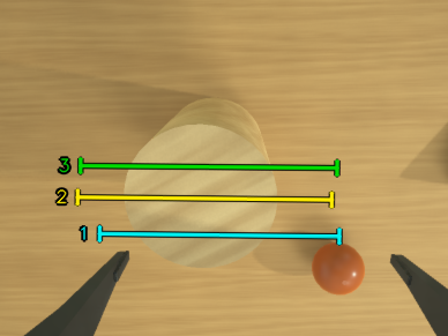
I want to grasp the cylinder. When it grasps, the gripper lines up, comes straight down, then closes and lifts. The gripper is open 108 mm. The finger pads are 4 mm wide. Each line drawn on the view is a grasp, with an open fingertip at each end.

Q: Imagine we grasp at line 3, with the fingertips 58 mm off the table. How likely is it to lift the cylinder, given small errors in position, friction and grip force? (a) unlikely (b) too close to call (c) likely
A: c
